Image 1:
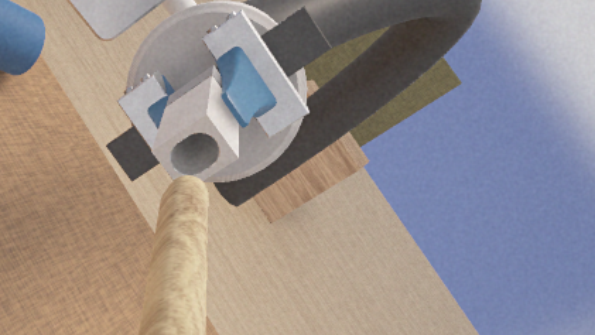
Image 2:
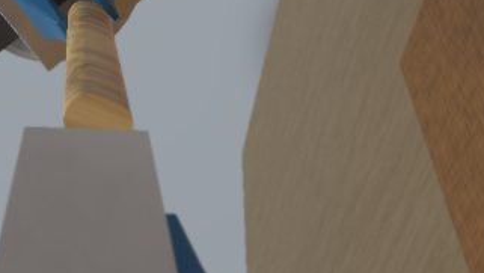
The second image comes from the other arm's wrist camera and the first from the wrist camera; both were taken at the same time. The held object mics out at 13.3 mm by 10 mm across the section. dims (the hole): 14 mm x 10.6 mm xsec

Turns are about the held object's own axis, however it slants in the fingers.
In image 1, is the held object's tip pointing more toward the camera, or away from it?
Away

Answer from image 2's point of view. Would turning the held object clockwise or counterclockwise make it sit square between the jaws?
Clockwise
